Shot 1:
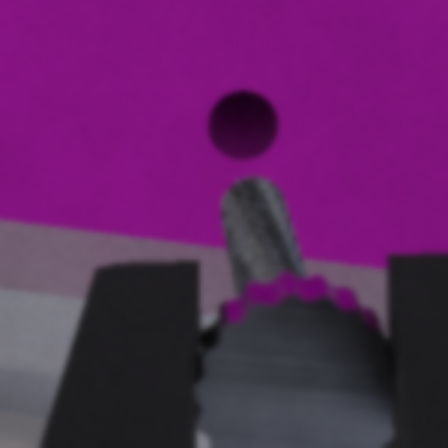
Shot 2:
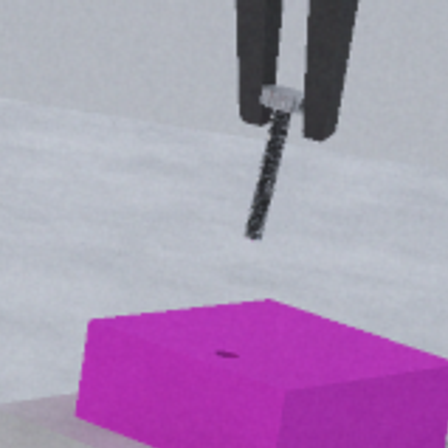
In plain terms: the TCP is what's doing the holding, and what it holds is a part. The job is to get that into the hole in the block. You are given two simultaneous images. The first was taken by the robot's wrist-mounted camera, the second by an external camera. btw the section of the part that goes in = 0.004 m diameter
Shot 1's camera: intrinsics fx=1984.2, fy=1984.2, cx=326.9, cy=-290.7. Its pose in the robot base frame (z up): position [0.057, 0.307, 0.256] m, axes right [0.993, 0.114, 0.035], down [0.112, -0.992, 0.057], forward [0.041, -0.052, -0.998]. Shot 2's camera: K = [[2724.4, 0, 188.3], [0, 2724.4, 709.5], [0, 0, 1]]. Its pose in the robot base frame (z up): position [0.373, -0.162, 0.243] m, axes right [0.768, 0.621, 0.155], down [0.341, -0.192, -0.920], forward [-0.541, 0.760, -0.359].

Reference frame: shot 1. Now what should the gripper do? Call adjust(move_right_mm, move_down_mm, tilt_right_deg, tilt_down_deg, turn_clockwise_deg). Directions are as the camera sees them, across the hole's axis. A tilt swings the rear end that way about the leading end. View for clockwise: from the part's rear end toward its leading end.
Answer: adjust(-0.7, 1.4, -4, 0, 0)
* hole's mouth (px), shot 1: (243, 125)
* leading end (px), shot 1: (252, 206)
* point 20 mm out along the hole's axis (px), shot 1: (240, 210)
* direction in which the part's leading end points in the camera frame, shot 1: [-0.11, -0.05, 0.99]
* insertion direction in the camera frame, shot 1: [-0.03, -0.06, 1.00]
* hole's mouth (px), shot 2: (226, 354)
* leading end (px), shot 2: (252, 238)
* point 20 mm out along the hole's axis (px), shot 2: (242, 256)
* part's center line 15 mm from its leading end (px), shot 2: (270, 164)
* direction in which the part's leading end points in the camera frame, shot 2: [-0.22, 0.90, 0.39]
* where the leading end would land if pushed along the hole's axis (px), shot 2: (233, 354)
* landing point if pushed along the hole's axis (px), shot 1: (253, 106)
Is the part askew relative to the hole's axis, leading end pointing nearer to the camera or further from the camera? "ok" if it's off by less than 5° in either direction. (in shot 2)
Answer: ok
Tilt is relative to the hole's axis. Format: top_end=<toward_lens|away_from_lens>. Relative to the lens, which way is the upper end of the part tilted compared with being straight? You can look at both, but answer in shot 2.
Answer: top_end=toward_lens
